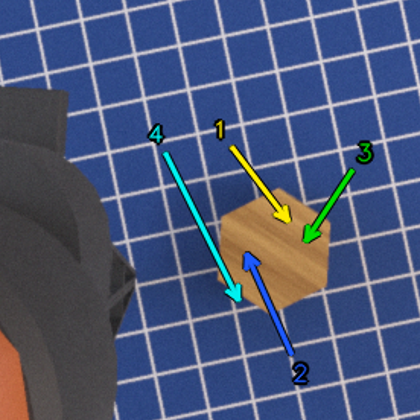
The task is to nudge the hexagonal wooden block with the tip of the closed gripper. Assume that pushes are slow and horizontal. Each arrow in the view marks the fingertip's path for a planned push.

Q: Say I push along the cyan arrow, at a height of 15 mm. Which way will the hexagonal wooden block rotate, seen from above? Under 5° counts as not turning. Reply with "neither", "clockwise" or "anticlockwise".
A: anticlockwise
